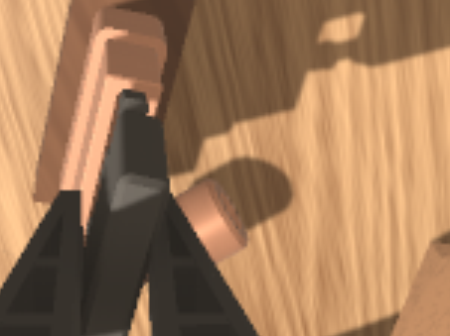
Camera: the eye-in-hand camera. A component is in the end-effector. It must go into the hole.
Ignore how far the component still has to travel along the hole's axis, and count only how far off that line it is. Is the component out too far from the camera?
No

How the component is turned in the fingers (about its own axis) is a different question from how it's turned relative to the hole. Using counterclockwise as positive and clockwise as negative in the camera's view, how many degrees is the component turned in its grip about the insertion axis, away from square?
-13°

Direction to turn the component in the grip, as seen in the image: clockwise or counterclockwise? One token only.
counterclockwise

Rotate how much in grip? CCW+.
+13°
